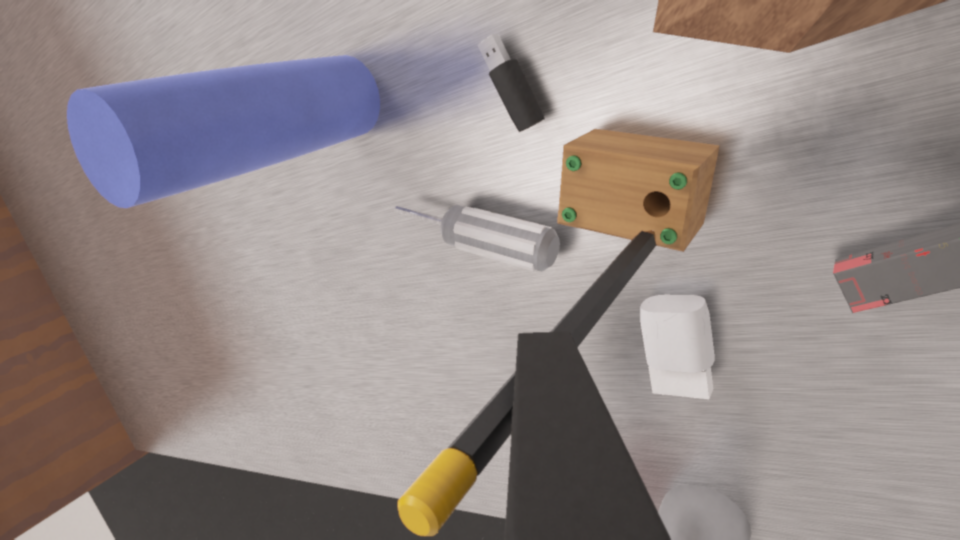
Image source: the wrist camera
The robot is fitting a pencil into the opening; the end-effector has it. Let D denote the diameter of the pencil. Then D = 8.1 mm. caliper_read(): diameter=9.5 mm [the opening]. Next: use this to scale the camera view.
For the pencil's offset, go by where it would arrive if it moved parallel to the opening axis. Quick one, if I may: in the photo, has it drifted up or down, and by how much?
Down, 9 mm
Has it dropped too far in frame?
Yes
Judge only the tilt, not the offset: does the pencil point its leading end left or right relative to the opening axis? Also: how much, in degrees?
left, 1°
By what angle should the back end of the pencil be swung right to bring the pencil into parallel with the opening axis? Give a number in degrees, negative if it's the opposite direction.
-1
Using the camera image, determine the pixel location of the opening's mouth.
[656, 204]
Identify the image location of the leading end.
[653, 230]
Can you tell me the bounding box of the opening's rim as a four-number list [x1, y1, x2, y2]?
[643, 191, 670, 217]
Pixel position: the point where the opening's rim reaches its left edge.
[643, 201]
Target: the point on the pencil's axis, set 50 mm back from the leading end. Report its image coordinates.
[605, 289]
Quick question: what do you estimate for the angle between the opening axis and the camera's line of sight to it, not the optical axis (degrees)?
23°
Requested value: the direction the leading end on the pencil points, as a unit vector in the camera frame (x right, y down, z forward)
[0.51, -0.38, 0.77]
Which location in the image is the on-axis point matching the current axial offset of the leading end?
[655, 205]
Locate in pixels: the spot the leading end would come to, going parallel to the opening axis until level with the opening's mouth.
[654, 229]
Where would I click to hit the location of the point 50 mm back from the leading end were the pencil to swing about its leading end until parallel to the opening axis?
[601, 288]
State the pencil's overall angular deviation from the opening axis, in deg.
1°
